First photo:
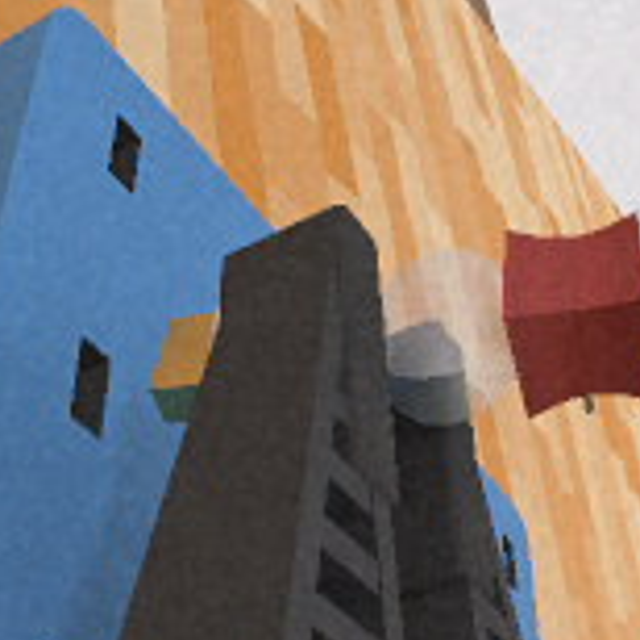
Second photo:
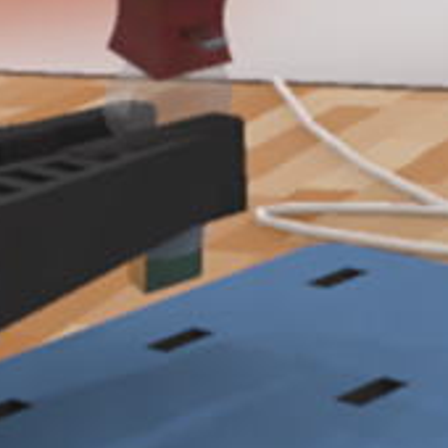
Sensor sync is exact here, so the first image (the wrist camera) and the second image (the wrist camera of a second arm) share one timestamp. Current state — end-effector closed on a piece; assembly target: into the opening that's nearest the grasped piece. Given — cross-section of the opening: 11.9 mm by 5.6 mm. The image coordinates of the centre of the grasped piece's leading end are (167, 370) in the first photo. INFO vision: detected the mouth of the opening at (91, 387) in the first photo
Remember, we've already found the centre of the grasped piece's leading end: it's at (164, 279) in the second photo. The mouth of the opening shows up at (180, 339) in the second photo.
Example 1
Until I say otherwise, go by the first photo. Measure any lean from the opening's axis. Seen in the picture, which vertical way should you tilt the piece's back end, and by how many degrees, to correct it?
Up, 13°
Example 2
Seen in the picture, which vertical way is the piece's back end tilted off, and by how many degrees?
Down, 13°
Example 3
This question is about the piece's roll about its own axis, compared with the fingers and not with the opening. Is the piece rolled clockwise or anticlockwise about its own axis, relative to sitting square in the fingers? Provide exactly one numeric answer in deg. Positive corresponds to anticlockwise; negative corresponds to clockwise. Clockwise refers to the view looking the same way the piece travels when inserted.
-10
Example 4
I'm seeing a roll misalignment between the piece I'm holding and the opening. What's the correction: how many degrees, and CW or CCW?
10° CCW
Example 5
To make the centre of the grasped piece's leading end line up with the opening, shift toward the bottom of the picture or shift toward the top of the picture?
up
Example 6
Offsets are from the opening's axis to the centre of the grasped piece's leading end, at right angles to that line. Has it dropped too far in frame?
Yes
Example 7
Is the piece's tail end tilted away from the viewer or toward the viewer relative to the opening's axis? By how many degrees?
6° away
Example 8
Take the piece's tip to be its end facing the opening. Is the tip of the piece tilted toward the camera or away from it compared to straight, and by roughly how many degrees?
Toward the camera, 6°
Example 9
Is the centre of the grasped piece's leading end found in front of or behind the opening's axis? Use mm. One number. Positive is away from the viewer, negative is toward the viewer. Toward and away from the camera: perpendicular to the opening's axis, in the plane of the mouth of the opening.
-2
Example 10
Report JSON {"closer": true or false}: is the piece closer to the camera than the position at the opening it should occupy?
{"closer": true}
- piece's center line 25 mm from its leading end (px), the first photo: (388, 341)
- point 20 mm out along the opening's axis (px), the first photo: (234, 327)
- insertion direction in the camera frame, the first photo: [-0.85, 0.33, 0.41]
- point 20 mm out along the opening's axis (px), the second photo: (169, 223)
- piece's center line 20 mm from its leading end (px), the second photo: (167, 167)
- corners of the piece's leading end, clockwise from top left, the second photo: (129, 281), (183, 264), (200, 277), (145, 295)
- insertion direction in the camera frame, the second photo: [0.07, 0.87, 0.48]
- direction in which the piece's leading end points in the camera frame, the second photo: [-0.04, 0.74, 0.67]
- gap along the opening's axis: 11 mm
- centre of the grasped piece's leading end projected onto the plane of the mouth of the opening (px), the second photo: (170, 343)
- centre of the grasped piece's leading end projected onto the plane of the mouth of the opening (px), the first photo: (89, 402)
